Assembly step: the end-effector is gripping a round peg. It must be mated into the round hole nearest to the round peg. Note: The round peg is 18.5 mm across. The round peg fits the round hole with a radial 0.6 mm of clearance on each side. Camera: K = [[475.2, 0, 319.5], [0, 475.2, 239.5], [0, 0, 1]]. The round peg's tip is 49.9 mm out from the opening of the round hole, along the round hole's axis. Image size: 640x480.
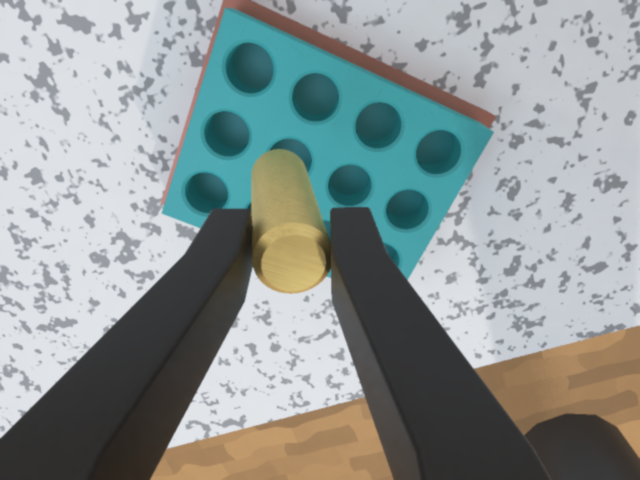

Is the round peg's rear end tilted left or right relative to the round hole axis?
Right

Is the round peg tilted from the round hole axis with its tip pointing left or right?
Left

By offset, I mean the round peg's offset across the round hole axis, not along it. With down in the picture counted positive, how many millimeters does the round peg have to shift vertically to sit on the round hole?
9.4 mm

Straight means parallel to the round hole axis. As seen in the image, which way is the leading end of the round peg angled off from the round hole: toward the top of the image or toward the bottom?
top

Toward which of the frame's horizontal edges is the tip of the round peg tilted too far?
Toward the top edge

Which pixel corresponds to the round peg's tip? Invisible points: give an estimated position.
(279, 174)

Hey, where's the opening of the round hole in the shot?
(289, 161)

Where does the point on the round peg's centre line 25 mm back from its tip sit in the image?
(283, 202)

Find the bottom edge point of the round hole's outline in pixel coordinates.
(290, 182)

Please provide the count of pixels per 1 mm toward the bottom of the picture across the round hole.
2.2

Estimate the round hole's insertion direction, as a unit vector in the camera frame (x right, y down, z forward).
[0.01, -0.42, 0.91]

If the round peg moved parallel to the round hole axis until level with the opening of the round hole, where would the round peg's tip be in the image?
(289, 140)

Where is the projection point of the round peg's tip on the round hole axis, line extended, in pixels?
(279, 200)
